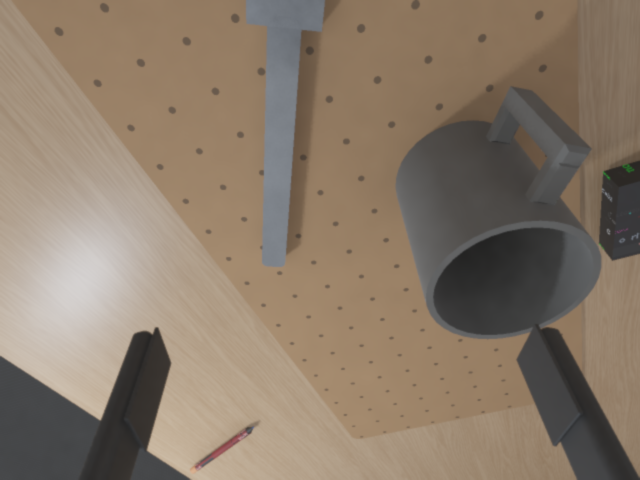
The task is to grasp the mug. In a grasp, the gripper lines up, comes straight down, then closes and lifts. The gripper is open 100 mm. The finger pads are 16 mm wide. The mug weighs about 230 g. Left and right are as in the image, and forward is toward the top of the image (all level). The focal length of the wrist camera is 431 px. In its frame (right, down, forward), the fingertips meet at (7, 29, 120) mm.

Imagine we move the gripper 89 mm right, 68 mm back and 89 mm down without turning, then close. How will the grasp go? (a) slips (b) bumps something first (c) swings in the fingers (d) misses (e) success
e

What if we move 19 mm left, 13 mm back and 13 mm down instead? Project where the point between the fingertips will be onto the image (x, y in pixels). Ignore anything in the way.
(282, 335)

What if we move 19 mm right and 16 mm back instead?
(408, 375)
